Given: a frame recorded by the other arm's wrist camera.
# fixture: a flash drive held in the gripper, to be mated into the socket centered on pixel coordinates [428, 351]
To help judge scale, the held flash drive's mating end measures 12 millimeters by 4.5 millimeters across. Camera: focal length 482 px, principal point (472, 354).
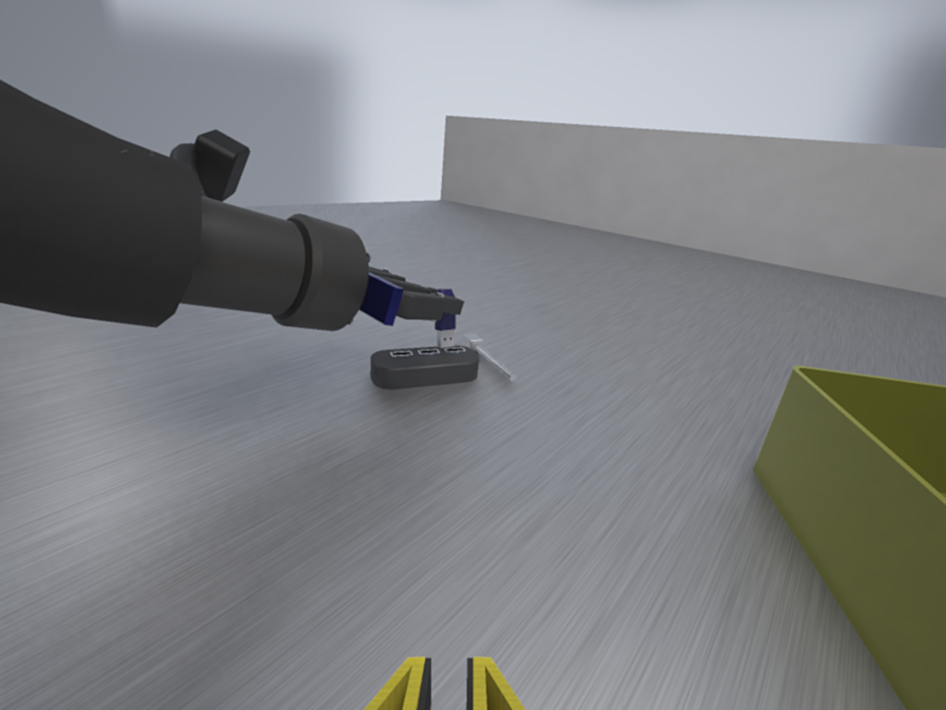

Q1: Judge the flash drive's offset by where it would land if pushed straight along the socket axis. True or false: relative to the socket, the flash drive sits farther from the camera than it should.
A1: True

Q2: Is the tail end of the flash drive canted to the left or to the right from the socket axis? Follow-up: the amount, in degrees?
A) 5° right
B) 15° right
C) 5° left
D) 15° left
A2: C

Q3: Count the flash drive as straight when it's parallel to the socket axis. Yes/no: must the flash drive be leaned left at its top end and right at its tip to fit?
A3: no

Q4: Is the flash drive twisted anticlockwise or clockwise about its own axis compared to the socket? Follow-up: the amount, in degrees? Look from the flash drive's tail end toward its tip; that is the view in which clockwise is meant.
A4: anticlockwise, 22°

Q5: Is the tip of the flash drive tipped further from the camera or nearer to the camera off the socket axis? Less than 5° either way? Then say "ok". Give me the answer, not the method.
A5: nearer

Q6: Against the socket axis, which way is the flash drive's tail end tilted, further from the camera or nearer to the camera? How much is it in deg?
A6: further, 15°
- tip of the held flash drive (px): (445, 346)
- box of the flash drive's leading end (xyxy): [437, 345, 454, 348]
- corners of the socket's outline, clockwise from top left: (419, 350), (436, 349), (438, 352), (421, 353)
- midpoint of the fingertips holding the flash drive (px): (448, 301)
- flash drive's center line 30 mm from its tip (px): (445, 303)
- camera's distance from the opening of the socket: 32.9 cm
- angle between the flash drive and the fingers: 80°
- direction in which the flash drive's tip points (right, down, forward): [0.01, 0.99, 0.16]
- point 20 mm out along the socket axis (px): (430, 324)
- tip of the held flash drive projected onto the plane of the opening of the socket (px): (445, 350)
